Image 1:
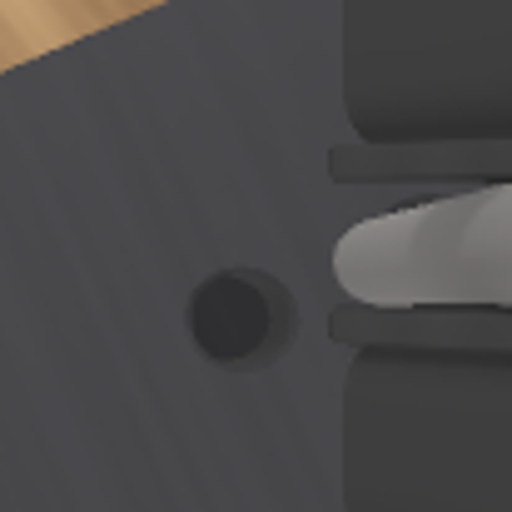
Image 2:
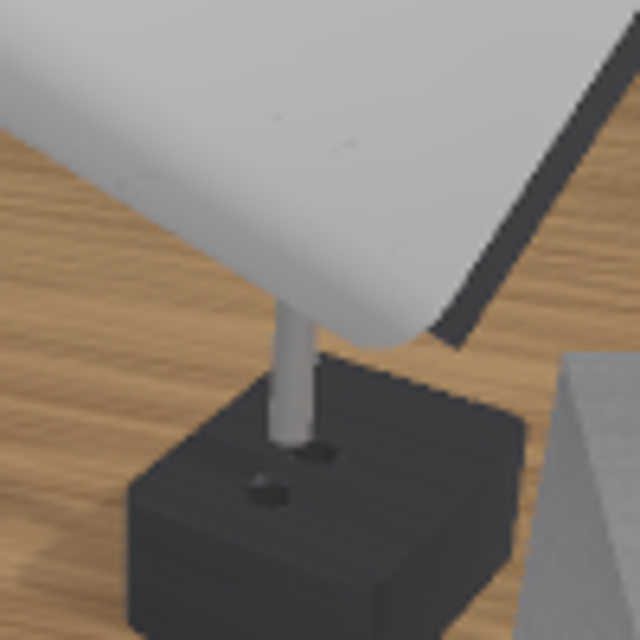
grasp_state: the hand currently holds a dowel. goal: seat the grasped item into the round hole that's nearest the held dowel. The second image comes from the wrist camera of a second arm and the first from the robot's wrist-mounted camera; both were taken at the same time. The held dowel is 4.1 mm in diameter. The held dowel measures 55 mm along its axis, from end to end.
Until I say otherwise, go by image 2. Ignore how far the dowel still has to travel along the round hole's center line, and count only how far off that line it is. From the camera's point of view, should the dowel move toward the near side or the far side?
Toward the near side.
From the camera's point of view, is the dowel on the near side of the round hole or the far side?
The far side.
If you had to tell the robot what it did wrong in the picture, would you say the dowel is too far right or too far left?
I'd say it's too far right.
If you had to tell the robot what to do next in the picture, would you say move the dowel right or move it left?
I'd say move it left.
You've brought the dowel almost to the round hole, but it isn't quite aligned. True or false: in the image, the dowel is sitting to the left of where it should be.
False
